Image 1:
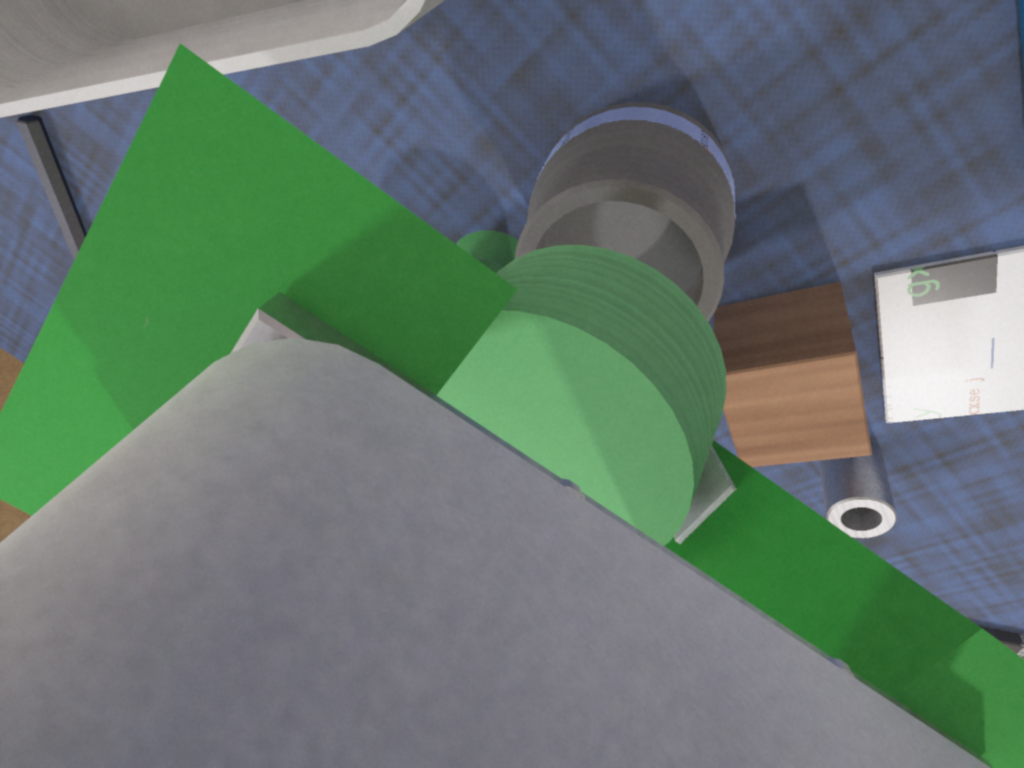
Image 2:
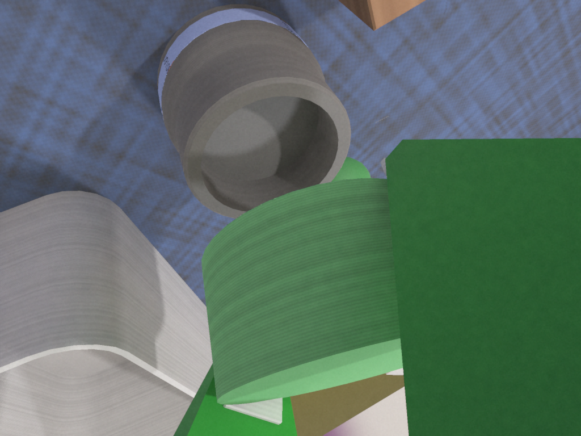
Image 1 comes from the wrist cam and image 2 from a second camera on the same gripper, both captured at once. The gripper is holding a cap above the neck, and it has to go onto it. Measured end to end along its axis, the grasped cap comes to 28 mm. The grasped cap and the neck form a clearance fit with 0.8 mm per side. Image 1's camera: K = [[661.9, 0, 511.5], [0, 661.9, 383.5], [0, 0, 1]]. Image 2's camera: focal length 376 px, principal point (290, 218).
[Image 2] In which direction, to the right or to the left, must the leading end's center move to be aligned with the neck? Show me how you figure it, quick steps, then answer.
Leading end at (319, 248), neck at (272, 161)
Gap along the axis ≈ 32.9 mm
Pushed straight on, it lands at (277, 162)
Its miss has a component of 3.6 px to the right
Scale that way ≈ 3.42 px/mm
Offset = 3.6 / 3.42 = 1.1 mm
=> left
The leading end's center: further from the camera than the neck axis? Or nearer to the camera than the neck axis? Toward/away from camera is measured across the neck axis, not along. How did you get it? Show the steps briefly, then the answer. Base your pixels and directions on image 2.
Image 2: leading end at (319, 248), neck at (272, 161)
Image 1: leading end at (588, 371), neck at (614, 281)
Let g be the gap along the axis, d the offset away from image 2's camera, and s the offset to the right in image 2
s ≈ 1.0 mm
In image 2 it looks 23.2 mm out along the axis: 0.68 g + 0.74 d - 0.01 s = 23.2
In image 1 it looks -0.8 mm across the axis (right is positive): -0.91 d + 0.42 s = -0.8
Solving: g = 32.7 mm, d = 1.3 mm
=> further
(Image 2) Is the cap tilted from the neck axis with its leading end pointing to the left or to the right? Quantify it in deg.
right, 9 degrees
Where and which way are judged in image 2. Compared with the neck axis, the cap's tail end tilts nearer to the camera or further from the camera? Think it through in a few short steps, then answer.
If it were straight, the cap would be seen about 57° from end-on
It's seen about 67° from end-on
Its tail end leans 67 - 57 = 10° further from the camera, so its leading end points nearer to the camera
=> further
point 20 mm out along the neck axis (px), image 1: (602, 330)
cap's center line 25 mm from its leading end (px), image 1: (541, 442)
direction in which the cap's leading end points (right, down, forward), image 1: [0.43, -0.52, 0.74]
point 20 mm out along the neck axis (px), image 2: (295, 209)
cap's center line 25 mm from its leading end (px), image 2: (350, 355)
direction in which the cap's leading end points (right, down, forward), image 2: [-0.22, -0.85, 0.48]
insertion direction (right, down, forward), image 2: [-0.32, -0.71, 0.62]
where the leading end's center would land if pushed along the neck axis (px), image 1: (610, 285)
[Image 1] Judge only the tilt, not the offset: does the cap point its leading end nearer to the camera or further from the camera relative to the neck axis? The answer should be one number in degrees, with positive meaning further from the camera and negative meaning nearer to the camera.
5
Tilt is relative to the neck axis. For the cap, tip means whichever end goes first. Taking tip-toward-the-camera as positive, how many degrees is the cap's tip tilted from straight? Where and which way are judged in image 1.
-5 degrees
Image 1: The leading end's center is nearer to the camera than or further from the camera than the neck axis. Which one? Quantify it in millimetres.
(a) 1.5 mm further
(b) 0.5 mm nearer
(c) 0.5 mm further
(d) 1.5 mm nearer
a
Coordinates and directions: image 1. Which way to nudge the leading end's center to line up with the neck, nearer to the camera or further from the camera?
nearer
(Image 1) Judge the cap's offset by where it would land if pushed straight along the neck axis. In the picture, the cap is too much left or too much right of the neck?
Too much left
